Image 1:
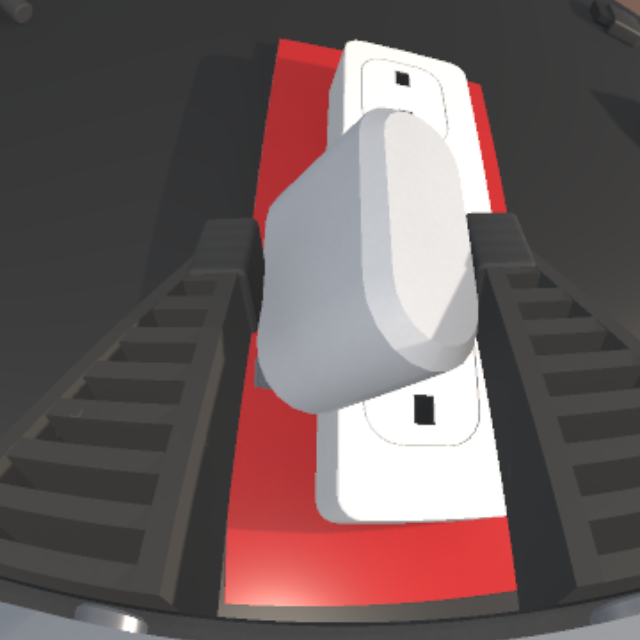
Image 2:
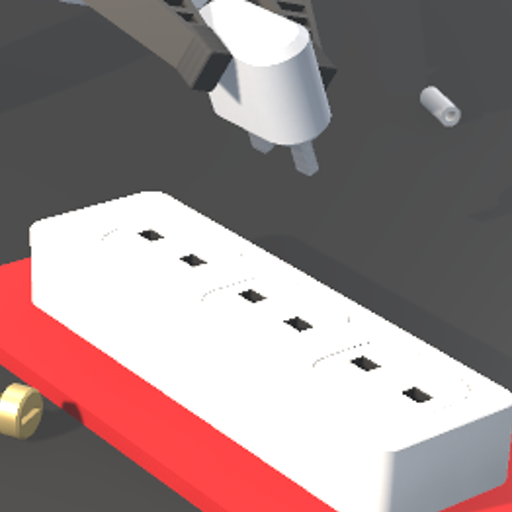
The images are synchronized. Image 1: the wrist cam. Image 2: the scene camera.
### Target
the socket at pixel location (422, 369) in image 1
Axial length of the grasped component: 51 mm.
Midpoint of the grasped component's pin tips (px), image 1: [264, 325]
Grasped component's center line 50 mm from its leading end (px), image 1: [426, 218]
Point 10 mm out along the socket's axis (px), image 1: [437, 358]
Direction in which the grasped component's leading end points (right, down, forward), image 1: [-0.60, 0.39, 0.70]
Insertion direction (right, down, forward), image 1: [-0.27, 0.47, 0.84]
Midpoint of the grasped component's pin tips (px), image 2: [285, 159]
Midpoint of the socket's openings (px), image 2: [171, 247]
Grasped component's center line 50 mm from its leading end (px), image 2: [246, 27]
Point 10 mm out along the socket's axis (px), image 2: [172, 218]
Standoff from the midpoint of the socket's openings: 0.0192 m
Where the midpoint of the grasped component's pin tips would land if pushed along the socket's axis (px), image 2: [283, 215]
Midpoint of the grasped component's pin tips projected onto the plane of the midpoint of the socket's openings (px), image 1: [255, 353]
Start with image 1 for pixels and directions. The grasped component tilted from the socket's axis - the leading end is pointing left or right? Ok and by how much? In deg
Left, 21 degrees
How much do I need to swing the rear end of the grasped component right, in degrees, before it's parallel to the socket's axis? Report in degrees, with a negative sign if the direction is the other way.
-21
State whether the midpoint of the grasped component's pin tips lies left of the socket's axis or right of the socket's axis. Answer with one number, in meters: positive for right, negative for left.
-0.0444
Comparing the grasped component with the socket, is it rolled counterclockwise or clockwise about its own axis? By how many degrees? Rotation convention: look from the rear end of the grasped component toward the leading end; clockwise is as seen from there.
Counterclockwise, 1 degree
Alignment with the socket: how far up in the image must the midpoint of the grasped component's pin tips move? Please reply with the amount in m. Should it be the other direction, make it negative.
-0.0002
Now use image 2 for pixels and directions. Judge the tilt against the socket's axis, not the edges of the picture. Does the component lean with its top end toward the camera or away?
toward
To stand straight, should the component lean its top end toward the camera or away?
away
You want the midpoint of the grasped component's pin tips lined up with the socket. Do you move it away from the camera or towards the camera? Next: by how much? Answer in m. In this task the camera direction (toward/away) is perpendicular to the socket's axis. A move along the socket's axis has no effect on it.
Towards, 0.0273 m
